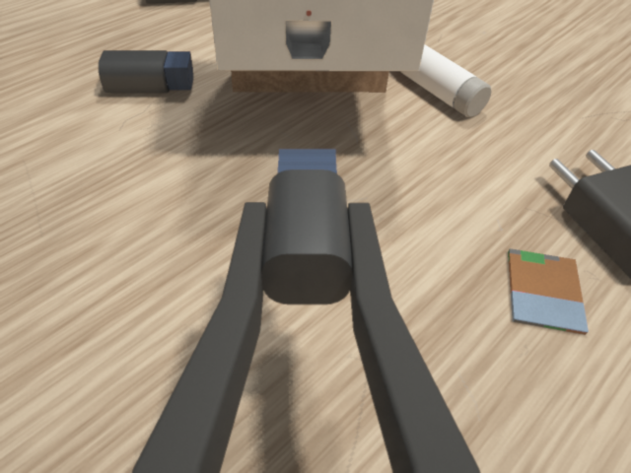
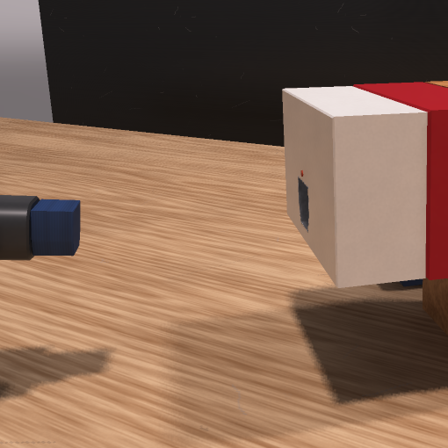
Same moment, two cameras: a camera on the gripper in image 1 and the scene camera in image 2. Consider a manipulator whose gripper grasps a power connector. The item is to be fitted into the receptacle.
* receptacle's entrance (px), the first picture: x=308, y=40
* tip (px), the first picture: x=307, y=169
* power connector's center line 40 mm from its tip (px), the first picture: x=306, y=274
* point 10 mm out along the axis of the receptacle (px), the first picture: x=309, y=54
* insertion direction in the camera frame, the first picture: [-0.04, -0.75, 0.66]
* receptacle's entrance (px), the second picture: x=303, y=204
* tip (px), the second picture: x=76, y=228
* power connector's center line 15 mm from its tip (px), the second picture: x=21, y=227
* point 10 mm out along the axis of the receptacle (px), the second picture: x=272, y=207
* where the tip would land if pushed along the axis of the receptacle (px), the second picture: x=302, y=209
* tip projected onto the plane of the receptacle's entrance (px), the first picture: x=300, y=46

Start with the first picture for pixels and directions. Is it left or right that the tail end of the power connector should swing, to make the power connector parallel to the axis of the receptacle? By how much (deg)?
right, 2°

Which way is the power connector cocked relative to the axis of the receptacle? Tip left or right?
right

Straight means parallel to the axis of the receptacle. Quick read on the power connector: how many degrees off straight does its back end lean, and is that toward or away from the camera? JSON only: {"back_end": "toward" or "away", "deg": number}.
{"back_end": "toward", "deg": 6}

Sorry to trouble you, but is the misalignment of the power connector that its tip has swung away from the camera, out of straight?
Yes

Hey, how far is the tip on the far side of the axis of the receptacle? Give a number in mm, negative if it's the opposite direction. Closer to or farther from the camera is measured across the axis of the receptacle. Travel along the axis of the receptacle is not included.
+2.2

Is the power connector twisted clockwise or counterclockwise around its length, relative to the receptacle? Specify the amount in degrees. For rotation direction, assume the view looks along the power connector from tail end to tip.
counterclockwise, 1°

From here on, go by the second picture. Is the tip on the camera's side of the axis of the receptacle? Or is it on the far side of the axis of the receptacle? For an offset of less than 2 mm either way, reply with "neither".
far side

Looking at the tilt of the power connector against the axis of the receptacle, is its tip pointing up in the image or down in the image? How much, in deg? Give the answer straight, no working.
down, 6°

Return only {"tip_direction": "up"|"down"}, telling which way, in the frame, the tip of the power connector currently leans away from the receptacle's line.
{"tip_direction": "down"}
